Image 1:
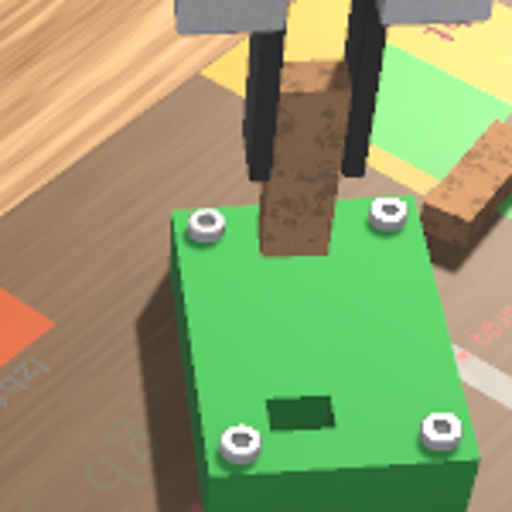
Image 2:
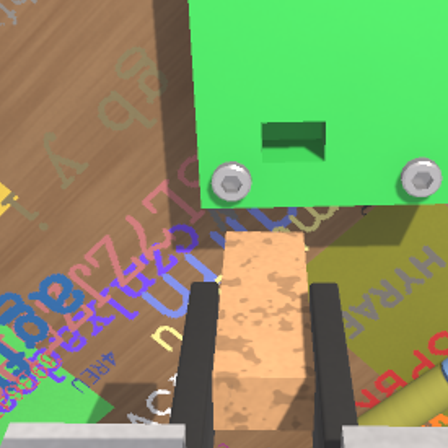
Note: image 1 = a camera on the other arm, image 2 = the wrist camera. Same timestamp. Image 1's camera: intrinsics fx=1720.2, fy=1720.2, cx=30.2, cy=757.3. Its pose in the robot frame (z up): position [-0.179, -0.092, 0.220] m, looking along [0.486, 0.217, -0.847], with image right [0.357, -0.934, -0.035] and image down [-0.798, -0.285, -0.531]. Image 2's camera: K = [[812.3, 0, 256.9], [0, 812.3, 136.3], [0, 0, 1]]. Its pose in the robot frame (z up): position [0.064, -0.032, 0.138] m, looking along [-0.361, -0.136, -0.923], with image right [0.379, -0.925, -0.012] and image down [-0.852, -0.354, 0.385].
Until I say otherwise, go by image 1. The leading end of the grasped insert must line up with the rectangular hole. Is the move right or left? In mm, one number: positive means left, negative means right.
-4.6
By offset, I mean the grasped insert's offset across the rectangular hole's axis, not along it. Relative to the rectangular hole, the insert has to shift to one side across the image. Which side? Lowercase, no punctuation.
right
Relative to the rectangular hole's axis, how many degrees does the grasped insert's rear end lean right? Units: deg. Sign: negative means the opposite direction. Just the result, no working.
0
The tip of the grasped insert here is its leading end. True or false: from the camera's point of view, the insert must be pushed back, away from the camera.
True
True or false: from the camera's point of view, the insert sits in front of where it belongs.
True
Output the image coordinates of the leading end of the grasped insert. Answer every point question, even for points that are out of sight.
[292, 241]
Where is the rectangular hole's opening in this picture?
[300, 413]
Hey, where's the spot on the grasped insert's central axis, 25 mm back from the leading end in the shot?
[310, 92]
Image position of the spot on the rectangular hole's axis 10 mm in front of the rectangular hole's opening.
[306, 368]
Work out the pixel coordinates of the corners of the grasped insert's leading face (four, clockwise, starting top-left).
[257, 228], [323, 225], [328, 255], [261, 258]
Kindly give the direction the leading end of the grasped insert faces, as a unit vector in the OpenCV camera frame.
[0.03, 0.53, 0.85]
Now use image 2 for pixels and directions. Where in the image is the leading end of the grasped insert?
[264, 253]
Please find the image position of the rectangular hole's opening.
[293, 142]
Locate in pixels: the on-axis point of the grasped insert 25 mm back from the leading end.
[263, 386]
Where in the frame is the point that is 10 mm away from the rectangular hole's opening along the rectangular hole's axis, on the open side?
[295, 167]
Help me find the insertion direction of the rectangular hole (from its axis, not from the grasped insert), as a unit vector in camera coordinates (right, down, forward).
[0.01, -0.39, 0.92]
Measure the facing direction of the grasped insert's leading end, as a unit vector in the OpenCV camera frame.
[0.01, -0.39, 0.92]
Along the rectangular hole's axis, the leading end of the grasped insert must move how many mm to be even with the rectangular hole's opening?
35.7 mm
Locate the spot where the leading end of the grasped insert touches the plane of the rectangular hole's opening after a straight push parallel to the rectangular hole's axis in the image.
[265, 142]
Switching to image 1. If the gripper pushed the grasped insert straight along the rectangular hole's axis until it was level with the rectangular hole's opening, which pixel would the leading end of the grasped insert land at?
[271, 415]
